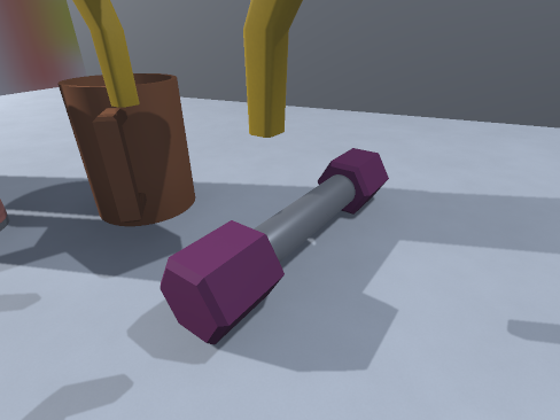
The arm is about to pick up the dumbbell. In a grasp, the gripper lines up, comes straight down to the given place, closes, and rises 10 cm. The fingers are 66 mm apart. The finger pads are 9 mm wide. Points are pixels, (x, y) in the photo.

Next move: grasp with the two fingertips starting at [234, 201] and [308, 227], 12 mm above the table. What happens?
A finger hits the dumbbell on the way in.
